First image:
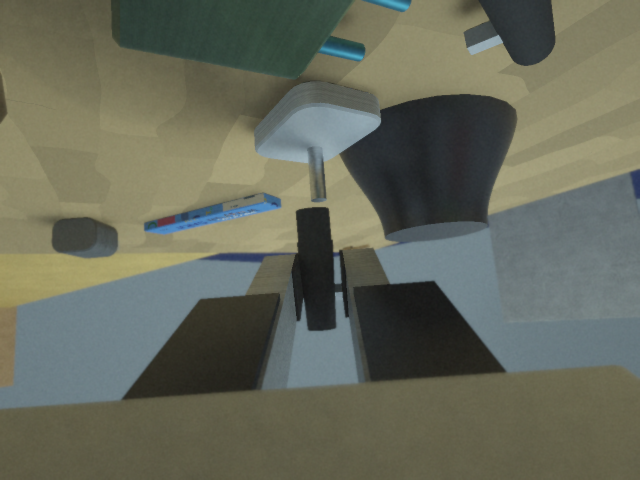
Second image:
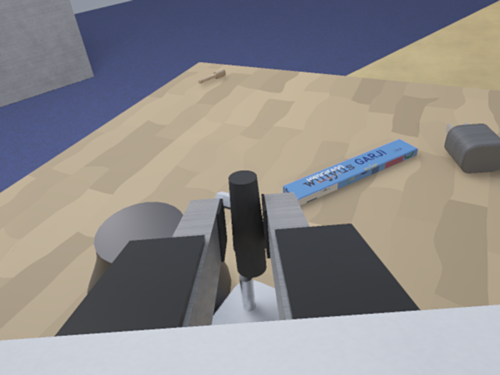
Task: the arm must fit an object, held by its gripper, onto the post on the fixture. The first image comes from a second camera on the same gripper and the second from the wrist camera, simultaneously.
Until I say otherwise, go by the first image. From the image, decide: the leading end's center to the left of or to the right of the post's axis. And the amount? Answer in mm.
Left, 2.8 mm

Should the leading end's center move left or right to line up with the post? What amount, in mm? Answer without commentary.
Right, 2.8 mm

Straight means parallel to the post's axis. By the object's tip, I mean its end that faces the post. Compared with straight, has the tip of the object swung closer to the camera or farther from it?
closer

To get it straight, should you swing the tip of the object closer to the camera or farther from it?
farther

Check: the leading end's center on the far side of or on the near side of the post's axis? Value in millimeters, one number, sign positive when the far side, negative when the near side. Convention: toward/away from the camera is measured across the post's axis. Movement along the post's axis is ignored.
2.0

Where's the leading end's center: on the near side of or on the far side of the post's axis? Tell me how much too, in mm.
Far side, 2.0 mm

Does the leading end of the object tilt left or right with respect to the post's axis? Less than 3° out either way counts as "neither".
neither

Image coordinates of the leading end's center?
x=312, y=209

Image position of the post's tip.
x=318, y=200

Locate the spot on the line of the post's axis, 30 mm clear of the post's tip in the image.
x=325, y=278

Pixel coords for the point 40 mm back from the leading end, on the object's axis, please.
x=320, y=313

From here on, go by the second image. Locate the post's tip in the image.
x=245, y=276

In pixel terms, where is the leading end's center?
x=251, y=268

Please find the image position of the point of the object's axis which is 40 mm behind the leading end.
x=243, y=190

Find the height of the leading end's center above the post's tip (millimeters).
3.0 mm

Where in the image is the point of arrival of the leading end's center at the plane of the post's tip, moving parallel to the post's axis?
x=252, y=272

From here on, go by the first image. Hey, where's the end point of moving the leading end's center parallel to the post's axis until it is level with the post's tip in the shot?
x=311, y=202
